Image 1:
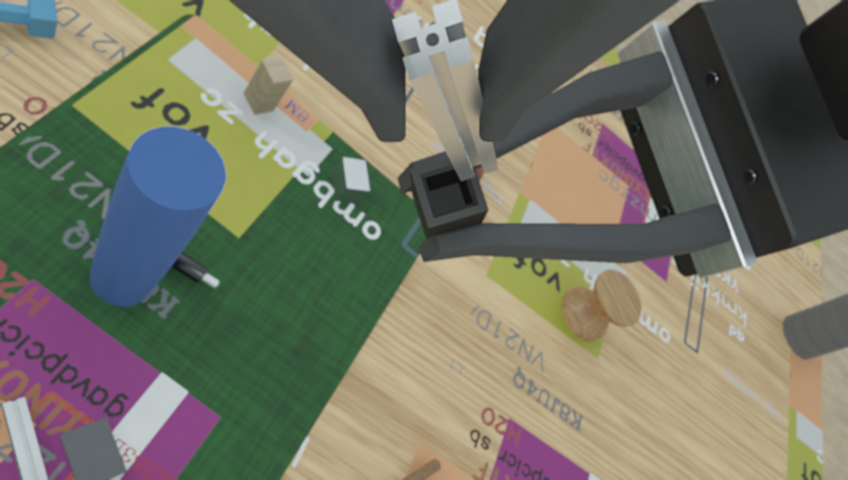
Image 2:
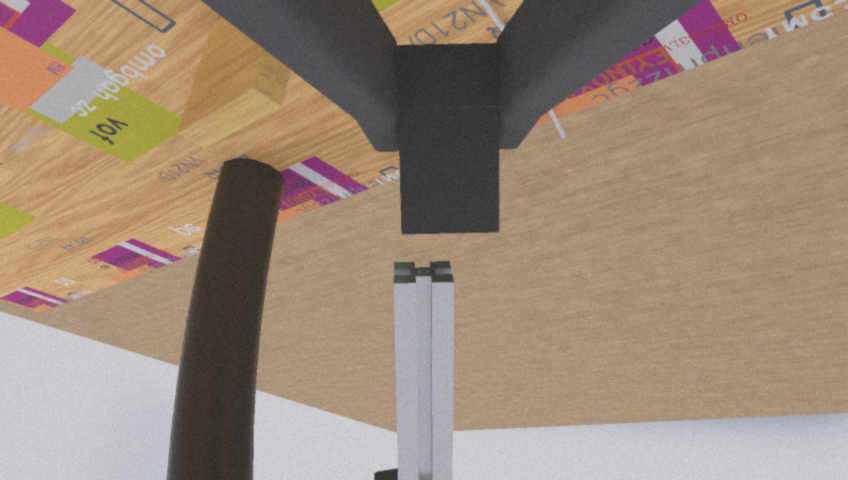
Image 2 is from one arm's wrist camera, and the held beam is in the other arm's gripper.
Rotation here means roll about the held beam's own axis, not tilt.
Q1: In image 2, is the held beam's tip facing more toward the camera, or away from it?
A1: toward
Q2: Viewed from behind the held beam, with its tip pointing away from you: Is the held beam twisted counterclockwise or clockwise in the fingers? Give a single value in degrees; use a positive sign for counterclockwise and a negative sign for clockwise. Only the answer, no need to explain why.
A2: 15
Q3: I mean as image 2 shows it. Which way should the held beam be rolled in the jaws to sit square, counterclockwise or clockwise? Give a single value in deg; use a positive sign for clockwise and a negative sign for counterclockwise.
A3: -15
